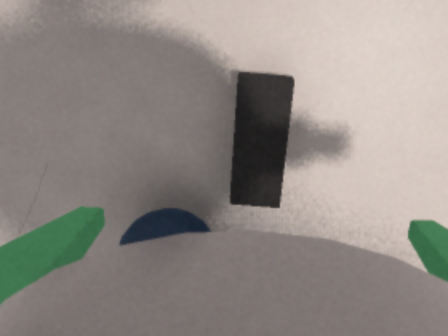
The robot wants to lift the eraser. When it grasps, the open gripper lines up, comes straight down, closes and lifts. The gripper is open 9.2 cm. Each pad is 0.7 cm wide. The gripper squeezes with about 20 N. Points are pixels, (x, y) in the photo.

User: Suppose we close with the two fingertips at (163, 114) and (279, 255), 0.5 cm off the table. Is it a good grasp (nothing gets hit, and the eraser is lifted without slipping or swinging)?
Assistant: No.
